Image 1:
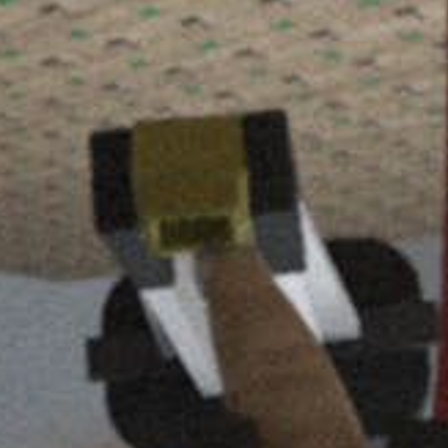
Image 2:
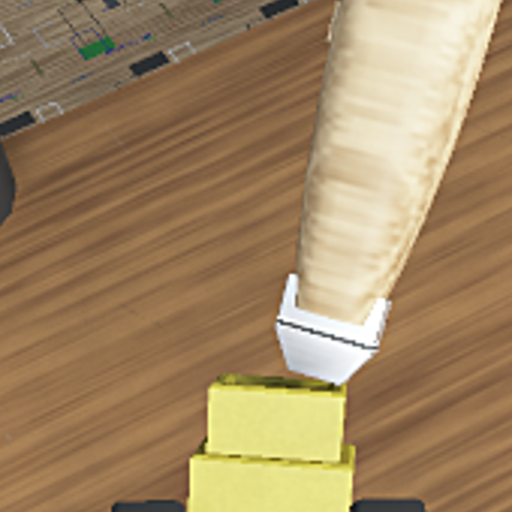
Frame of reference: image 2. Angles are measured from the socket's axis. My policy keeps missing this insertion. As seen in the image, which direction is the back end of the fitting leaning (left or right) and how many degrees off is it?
Right, 11.7 degrees

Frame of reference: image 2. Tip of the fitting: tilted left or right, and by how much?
Left by 11.7°

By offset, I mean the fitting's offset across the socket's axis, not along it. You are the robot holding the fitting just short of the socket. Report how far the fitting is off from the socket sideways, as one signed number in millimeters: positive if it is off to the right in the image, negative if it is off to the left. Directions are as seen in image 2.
+4 mm

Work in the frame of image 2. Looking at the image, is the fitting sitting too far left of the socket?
No

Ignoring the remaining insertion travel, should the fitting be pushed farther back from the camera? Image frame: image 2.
Yes.

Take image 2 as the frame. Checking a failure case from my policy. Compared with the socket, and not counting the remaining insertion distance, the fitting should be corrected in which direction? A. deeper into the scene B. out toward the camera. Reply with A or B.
A
